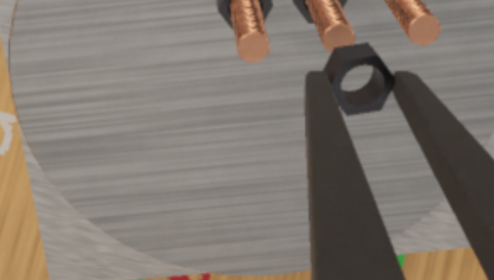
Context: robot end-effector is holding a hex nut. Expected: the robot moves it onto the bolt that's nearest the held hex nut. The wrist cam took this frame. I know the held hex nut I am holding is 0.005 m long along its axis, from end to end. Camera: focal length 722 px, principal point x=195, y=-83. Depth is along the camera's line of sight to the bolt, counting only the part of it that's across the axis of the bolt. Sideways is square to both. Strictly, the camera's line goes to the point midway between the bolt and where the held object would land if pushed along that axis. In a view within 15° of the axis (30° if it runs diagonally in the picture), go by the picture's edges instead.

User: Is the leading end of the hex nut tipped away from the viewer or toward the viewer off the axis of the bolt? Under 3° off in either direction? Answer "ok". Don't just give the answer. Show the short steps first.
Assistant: If it were straight, the hex nut would be seen about 32° from end-on
It's seen about 32° from end-on
Its tail end leans 32 - 32 = 0°
Final answer: ok
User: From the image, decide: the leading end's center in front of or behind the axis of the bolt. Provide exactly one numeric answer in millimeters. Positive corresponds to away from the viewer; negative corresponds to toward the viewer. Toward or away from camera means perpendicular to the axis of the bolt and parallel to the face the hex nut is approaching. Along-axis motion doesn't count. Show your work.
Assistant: Leading end at x=351, y=71, bolt at x=338, y=39
Gap along the axis ≈ 10.0 mm
Pushed straight on, it lands at x=339, y=42
Its miss has a component of 2.8 px away from the viewer
Scale that way ≈ 5.11 px/mm
Offset = 2.8 / 5.11 = 0.5 mm
Final answer: 0.5
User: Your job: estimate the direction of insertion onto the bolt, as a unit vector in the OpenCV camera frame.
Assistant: [-0.02, -0.30, 0.95]
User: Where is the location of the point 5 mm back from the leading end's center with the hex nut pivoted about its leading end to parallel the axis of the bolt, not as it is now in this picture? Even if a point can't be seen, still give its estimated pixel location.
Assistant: x=359, y=87
